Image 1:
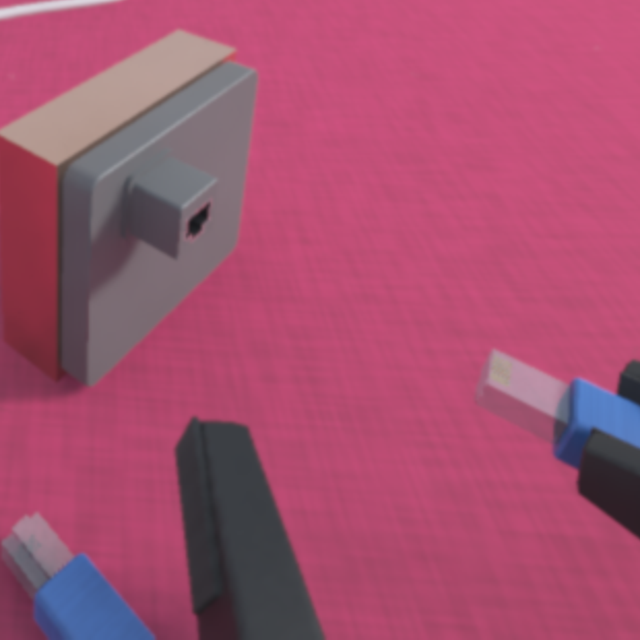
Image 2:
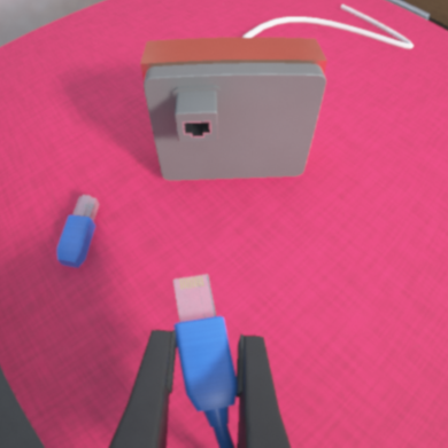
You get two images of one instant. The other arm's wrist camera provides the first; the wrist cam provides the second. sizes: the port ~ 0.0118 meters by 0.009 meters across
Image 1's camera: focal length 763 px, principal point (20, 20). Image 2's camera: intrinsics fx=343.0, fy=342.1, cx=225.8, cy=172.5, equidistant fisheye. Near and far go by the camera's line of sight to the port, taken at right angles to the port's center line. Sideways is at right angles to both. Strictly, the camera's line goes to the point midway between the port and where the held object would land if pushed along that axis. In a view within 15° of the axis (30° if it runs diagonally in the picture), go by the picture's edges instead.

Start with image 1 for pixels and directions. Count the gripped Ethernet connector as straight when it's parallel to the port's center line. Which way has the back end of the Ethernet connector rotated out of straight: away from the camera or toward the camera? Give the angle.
Away from the camera, 11°
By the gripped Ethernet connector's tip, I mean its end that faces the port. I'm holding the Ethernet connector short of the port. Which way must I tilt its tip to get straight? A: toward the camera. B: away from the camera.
B
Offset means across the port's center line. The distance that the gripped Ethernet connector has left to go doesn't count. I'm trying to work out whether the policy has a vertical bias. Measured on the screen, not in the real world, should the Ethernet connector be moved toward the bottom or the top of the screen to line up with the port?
Top
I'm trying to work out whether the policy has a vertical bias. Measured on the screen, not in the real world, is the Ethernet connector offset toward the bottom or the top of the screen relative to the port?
Bottom
